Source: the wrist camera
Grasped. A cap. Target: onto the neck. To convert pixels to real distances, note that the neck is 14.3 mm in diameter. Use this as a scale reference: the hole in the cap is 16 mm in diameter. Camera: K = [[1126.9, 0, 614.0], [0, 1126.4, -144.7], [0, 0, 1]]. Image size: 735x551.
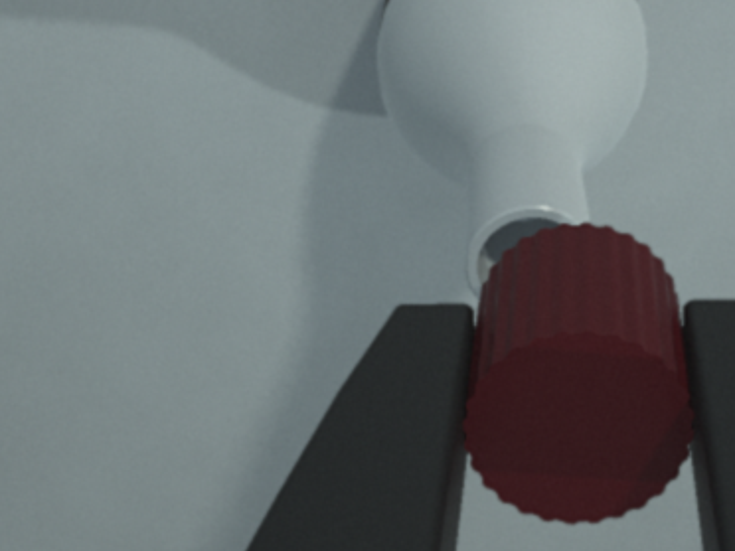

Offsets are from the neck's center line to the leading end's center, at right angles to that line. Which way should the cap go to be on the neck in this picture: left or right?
left
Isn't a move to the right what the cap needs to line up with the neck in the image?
No
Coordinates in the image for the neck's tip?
[530, 264]
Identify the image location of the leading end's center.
[578, 310]
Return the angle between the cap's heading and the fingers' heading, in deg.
0.0°
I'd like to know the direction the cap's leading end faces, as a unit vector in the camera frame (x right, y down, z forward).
[-0.03, -0.26, 0.97]
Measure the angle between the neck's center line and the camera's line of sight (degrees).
34.6°
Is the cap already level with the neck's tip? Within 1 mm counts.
no
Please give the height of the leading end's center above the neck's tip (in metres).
0.0089 m
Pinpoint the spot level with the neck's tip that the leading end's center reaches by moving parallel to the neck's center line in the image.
[571, 258]
